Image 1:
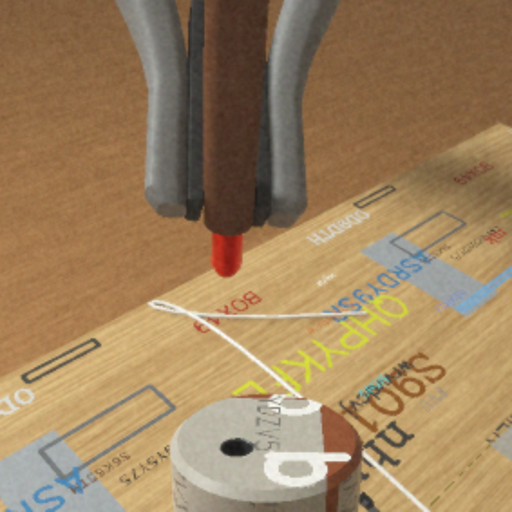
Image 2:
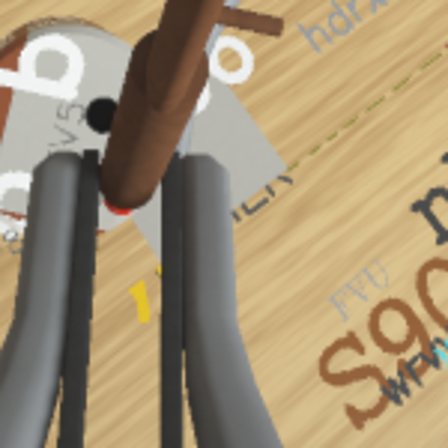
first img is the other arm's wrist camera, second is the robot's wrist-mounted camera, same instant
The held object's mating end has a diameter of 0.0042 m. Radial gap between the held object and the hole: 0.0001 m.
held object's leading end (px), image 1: (226, 271)
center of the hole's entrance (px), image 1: (236, 447)
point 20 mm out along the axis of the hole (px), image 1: (235, 317)
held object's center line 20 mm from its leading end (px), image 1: (231, 139)
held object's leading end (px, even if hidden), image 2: (120, 199)
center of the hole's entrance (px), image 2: (103, 115)
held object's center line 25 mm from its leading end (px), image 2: (144, 133)
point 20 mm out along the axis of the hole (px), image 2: (114, 136)
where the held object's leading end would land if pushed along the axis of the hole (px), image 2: (105, 162)
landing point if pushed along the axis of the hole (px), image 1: (228, 425)
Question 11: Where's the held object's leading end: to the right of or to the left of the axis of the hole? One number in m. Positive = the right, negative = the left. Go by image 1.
-0.0011
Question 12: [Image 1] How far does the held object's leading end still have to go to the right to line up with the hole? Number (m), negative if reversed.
0.0011
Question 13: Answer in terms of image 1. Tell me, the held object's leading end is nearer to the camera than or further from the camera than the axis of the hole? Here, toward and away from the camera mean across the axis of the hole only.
further
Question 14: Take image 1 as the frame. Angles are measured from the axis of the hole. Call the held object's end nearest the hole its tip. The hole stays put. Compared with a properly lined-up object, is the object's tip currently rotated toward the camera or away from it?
The tip is rotated 24° away from the camera.
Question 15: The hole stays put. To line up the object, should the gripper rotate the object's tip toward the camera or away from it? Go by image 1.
Rotate the tip 24° toward the camera.
